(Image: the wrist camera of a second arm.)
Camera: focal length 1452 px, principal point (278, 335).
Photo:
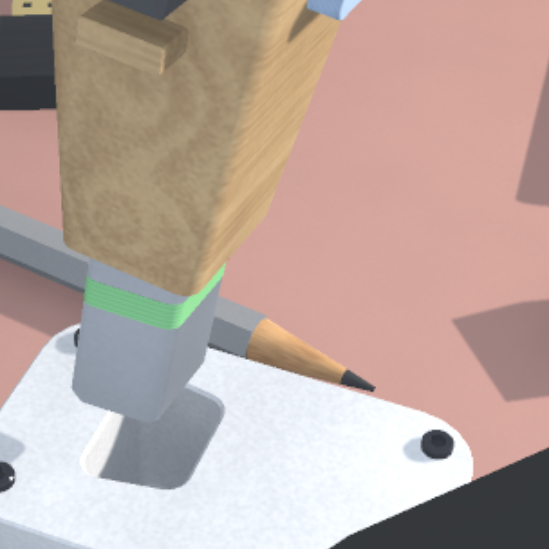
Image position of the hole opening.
(156, 430)

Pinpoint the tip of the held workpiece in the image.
(140, 379)

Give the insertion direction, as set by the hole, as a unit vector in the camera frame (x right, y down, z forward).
[-0.05, 0.71, 0.71]

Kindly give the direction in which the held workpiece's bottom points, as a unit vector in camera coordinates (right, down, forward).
[-0.19, 0.76, 0.62]

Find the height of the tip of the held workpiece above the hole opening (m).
0.0110 m

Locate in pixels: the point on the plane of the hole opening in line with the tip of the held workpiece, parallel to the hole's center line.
(142, 438)

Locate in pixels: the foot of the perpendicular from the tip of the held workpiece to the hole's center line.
(155, 371)

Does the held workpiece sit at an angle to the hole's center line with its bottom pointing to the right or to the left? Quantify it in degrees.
Left, 9°

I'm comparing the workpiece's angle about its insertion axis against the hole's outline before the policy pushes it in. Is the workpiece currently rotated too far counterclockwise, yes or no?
No.

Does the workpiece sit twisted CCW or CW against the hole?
It sits twisted 4° CW.

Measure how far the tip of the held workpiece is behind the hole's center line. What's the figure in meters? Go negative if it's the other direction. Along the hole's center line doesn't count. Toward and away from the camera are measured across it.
-0.0013

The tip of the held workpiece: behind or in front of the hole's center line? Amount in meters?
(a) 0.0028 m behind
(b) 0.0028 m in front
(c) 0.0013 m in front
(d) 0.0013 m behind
c

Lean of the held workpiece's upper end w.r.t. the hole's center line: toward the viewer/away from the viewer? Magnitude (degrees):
Away, 5°

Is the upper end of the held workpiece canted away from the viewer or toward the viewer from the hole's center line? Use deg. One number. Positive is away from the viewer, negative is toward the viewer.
5

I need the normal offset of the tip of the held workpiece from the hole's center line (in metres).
0.0022 m
